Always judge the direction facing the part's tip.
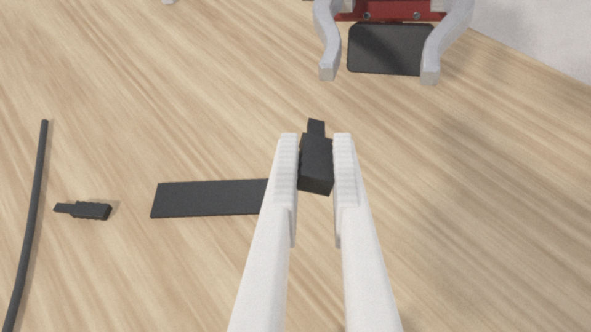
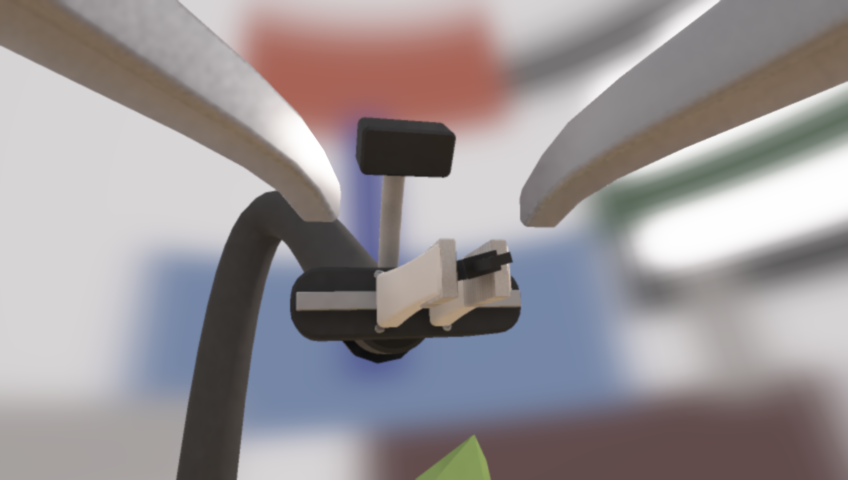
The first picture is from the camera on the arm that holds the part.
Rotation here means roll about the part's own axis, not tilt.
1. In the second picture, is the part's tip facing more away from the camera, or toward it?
toward
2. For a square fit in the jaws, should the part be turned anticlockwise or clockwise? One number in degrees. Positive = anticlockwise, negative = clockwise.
-15
